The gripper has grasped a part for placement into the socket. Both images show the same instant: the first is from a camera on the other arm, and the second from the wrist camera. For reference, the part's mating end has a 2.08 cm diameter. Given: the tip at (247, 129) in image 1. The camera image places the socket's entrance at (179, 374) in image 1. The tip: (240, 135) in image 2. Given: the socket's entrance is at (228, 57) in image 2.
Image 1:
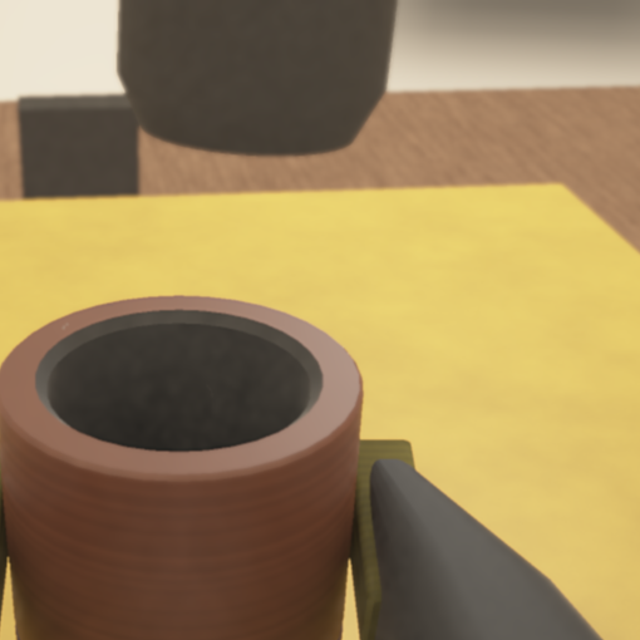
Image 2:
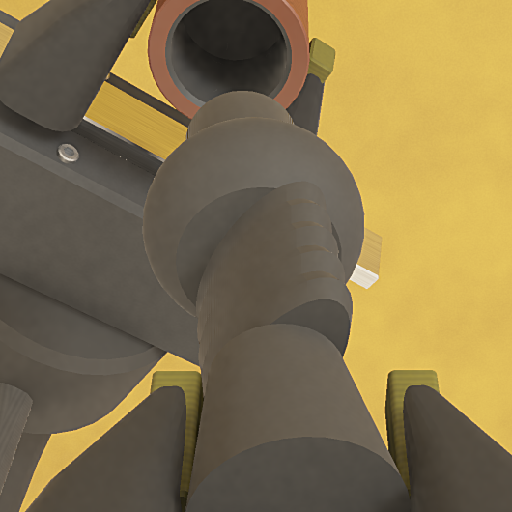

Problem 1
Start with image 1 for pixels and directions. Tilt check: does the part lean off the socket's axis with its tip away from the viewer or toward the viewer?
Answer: Toward

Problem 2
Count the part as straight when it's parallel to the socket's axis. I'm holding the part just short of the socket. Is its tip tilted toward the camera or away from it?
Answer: Toward the camera.

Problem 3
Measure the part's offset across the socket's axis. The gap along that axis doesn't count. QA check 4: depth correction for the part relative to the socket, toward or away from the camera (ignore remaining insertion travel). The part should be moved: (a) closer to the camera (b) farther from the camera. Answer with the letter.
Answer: b

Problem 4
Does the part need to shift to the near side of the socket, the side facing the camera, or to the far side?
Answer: far

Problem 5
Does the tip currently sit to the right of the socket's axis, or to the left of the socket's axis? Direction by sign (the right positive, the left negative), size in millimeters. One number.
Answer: +5

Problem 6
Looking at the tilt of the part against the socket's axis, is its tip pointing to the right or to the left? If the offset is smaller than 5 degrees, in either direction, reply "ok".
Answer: ok

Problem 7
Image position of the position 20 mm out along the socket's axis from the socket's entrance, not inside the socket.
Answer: (179, 159)

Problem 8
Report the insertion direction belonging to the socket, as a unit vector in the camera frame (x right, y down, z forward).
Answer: [0.00, 0.84, 0.54]

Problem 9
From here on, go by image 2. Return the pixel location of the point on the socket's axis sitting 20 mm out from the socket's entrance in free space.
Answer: (223, 102)

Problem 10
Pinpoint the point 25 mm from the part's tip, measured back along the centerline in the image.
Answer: (249, 197)

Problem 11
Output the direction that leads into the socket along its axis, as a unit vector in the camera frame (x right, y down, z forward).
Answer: [-0.01, -0.64, 0.76]

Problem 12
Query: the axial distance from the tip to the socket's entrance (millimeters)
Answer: 23

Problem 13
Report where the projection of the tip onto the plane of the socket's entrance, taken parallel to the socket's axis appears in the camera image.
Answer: (244, 80)

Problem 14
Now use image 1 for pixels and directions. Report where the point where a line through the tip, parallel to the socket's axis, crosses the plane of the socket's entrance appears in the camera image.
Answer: (239, 388)
